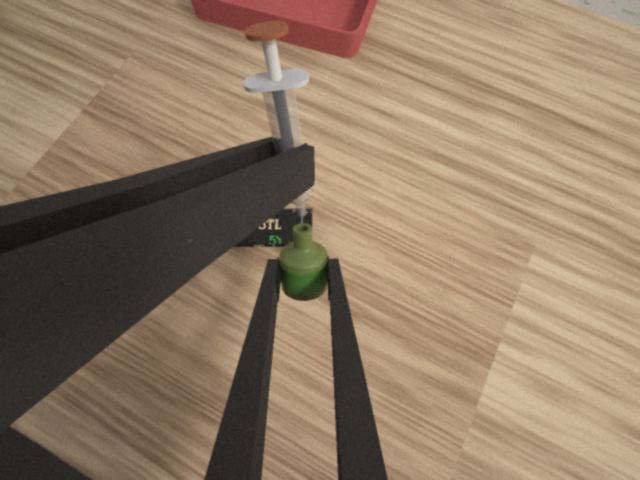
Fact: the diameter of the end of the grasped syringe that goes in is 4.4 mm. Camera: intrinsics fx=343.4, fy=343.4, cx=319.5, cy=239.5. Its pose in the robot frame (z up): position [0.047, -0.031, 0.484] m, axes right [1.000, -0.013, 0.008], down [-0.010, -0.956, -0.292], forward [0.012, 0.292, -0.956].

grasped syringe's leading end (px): [301, 214]
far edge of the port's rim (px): [302, 225]
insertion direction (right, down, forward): [0.00, 0.83, 0.55]
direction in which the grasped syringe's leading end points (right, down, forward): [0.10, 0.67, 0.74]
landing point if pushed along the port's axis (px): [302, 228]
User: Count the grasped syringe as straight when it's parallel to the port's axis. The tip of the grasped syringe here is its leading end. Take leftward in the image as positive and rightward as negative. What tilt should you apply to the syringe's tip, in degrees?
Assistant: 6°
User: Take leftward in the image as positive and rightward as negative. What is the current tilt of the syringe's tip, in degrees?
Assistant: -6°
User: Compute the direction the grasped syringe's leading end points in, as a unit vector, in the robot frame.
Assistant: [0.10, -0.42, -0.90]
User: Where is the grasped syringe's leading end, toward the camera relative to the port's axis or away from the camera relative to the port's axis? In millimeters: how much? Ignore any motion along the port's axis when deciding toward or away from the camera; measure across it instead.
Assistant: away, 0.4 mm
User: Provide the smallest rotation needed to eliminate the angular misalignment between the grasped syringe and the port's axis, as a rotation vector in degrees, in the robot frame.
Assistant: [-14, 5, -4]
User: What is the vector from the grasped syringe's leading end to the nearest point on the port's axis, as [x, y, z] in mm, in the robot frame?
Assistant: [0.2, -0.3, 0.2]
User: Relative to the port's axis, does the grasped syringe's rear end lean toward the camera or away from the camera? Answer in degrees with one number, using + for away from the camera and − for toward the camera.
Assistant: -14
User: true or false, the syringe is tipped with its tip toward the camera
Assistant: false
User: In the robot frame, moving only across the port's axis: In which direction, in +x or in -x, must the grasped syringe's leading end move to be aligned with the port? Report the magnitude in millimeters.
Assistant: +x, 0.2 mm
